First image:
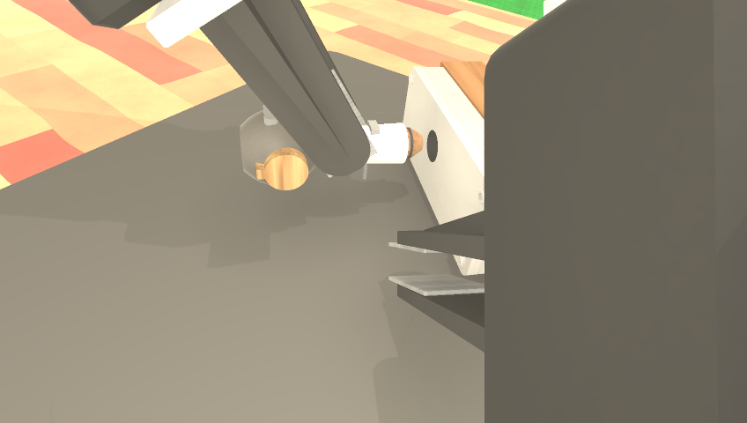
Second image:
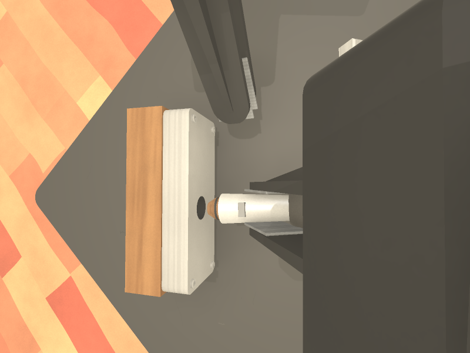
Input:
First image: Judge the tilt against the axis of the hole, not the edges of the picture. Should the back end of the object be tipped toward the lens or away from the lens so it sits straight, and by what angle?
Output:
Away from the lens, 3°

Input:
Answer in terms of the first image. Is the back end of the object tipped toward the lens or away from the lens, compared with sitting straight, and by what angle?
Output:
Toward the lens, 3°

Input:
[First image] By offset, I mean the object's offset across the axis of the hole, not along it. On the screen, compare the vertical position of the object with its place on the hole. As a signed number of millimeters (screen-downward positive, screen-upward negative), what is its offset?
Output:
-1.8 mm

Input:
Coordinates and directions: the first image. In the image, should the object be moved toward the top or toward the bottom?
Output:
Bottom
